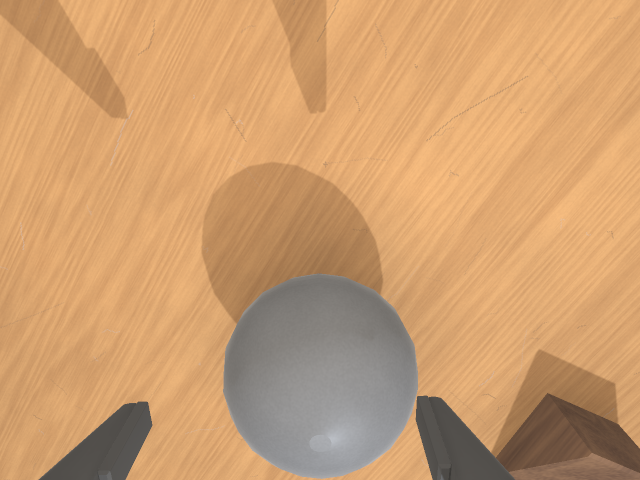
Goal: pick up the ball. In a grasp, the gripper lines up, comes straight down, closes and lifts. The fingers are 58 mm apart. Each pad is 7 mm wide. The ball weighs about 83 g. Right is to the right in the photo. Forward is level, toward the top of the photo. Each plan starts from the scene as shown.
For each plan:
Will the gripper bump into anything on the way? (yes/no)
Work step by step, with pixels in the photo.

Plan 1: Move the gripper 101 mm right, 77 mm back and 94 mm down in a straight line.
Path of the gripper's tip: [283, 409] to [514, 404]
Height above the table: 78 mm to -16 mm
After 33 mm, a finger hits the ball at [260, 418].
Answer: yes

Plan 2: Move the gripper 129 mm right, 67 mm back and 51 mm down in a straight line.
Path of the gripper's tip: [283, 409] to [637, 459]
Height above the table: 78 mm to 27 mm
After 43 mm, a finger hits the ball at [310, 441].
Answer: yes
